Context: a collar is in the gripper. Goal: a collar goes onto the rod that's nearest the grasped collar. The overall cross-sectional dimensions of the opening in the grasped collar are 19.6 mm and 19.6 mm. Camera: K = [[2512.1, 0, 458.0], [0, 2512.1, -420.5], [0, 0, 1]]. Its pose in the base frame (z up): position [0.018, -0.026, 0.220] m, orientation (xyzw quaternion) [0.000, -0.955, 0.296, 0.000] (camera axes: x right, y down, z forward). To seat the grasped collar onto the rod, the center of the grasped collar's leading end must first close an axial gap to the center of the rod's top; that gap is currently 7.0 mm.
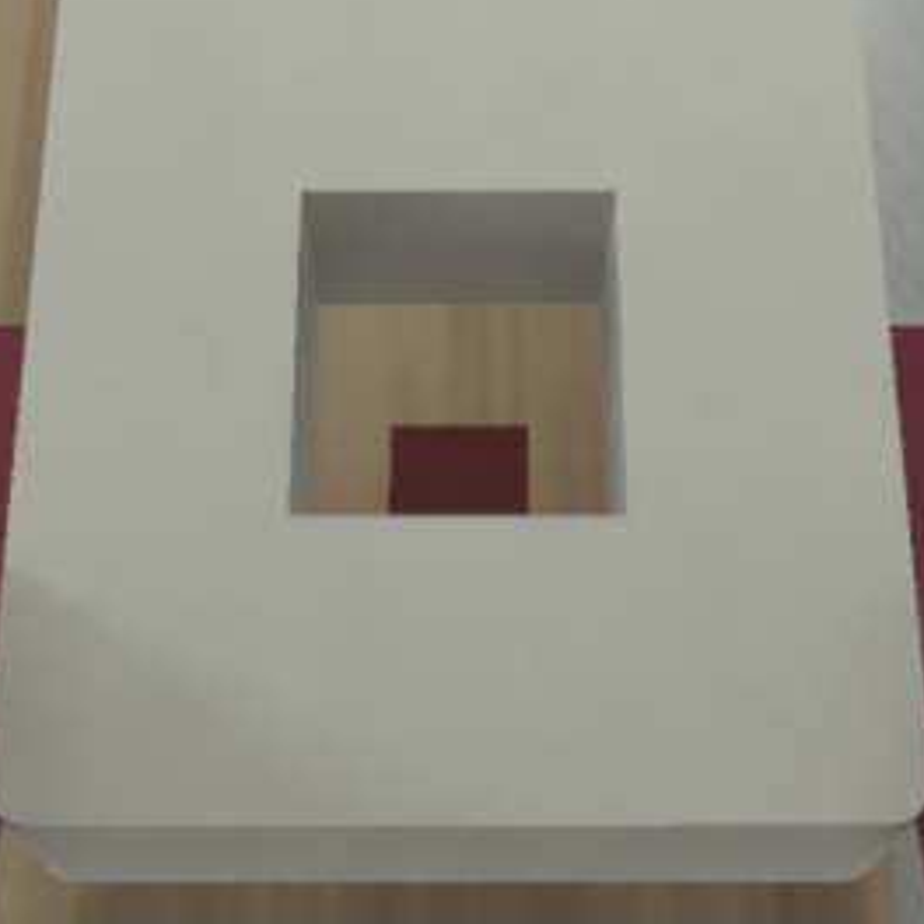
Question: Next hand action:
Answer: It's lined up and straight, so push it straight on.

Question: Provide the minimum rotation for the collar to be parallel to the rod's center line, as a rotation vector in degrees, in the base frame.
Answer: [0, 0, 0]

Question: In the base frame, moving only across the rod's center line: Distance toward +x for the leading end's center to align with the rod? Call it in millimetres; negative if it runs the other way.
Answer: 0.0

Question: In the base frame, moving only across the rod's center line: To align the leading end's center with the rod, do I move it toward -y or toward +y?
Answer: +y

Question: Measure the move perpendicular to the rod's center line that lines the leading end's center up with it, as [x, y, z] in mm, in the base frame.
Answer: [0.0, 1.2, 0.0]

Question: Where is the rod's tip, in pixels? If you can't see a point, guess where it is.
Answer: (459, 495)

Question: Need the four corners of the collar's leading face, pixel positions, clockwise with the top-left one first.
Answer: (102, 86), (815, 85), (884, 882), (33, 882)

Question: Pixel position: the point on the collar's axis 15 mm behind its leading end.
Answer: (458, 379)

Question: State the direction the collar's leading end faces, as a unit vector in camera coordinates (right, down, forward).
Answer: [0.00, 0.57, 0.82]

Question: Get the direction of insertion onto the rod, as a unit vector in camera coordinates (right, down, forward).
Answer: [0.00, 0.57, 0.82]

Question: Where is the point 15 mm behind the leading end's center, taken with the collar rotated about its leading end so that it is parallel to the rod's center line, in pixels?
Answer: (458, 381)

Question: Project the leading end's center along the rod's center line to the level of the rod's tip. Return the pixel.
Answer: (458, 477)
